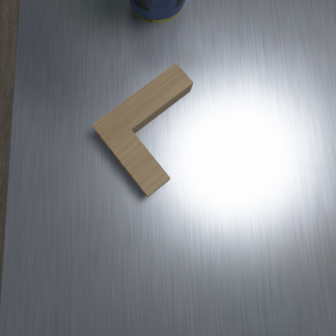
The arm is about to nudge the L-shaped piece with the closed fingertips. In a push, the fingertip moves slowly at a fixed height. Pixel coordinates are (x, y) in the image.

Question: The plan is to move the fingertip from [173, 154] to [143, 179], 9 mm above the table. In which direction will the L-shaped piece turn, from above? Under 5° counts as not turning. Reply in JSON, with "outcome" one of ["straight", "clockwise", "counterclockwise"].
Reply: {"outcome": "clockwise"}
